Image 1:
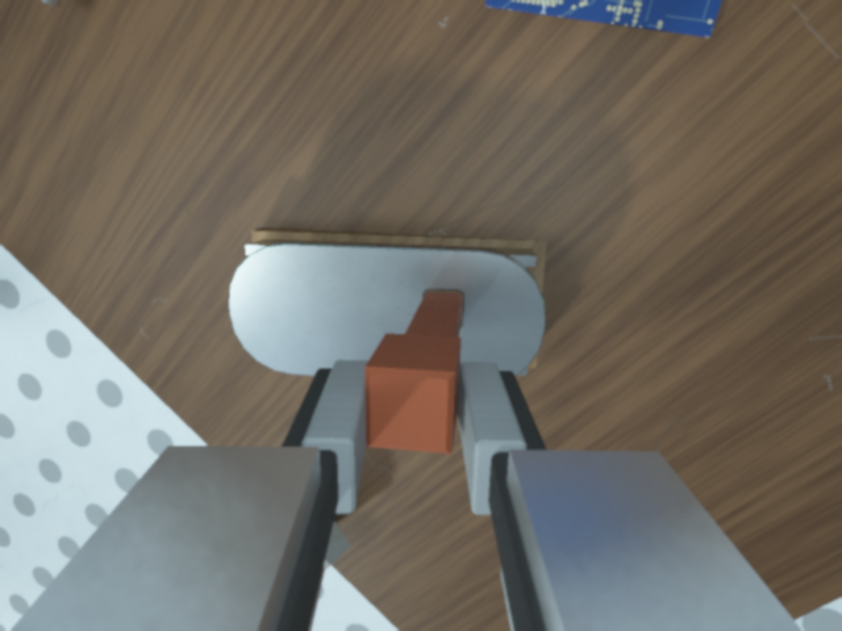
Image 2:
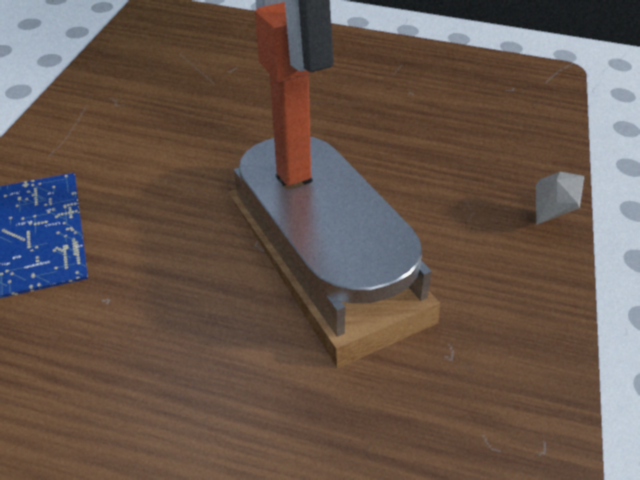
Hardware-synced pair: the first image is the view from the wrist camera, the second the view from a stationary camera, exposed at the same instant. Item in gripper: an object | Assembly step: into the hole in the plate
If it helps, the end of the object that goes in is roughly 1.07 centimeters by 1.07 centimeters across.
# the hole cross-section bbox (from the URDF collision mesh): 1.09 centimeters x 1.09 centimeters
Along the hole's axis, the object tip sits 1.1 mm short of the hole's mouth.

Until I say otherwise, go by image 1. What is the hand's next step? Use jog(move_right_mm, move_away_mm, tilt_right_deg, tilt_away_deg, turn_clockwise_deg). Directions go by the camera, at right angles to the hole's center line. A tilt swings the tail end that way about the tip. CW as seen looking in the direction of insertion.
jog(0.0, 0.0, 0, 0, 0)
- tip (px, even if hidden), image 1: (442, 310)
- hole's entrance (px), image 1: (443, 309)
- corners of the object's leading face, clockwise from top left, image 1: (426, 293), (459, 295), (458, 326), (426, 325)
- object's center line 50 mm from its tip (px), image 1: (419, 379)
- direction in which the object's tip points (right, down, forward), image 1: [0.13, -0.28, 0.95]
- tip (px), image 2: (293, 175)
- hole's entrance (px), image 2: (293, 177)
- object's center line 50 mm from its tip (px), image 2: (287, 53)
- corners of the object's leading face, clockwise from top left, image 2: (277, 172), (299, 165), (310, 178), (288, 185)
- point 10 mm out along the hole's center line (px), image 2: (292, 156)
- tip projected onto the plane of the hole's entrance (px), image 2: (293, 177)
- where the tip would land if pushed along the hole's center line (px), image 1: (443, 309)
